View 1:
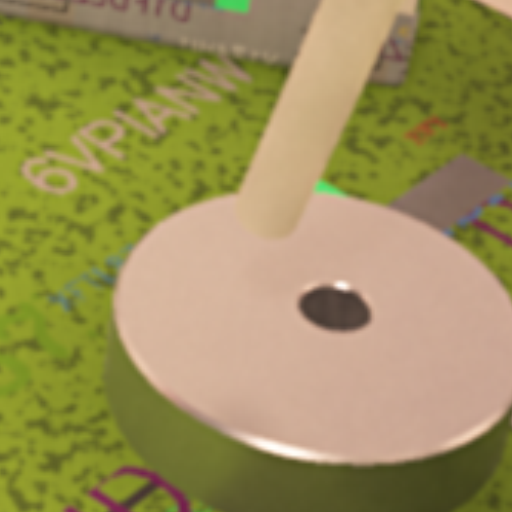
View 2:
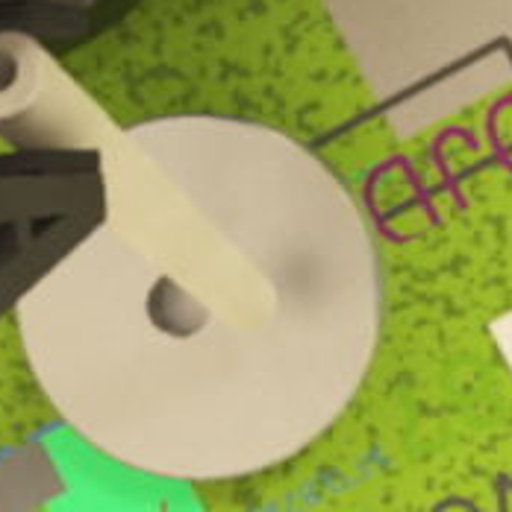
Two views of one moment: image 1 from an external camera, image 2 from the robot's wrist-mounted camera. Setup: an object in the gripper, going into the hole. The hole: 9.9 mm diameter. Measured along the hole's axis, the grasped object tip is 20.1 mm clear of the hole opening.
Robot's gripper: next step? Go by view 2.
Swing the object's rear end 16° down in the image, pivoting on its leading end. Shift the object 14.4 mm left and 2.2 mm down in the image. Then guide it straight in.
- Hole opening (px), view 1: (335, 307)
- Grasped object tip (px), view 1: (266, 212)
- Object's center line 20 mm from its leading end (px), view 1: (312, 111)
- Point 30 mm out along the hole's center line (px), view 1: (374, 125)
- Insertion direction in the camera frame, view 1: [-0.11, 0.77, 0.63]
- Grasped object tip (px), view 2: (247, 301)
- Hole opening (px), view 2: (177, 304)
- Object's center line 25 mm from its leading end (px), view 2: (206, 264)
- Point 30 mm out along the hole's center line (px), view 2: (129, 322)
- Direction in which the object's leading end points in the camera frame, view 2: [0.16, 0.21, 0.96]
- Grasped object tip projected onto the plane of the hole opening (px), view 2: (271, 291)
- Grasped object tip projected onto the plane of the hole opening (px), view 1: (244, 333)
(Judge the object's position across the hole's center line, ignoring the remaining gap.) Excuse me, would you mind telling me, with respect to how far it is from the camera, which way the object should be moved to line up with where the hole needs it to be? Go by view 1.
Farther from the camera
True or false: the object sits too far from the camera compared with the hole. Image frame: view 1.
False
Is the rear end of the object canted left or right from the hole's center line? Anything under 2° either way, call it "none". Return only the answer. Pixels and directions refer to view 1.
Right
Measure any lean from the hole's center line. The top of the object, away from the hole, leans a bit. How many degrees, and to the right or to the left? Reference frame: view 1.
9° to the right
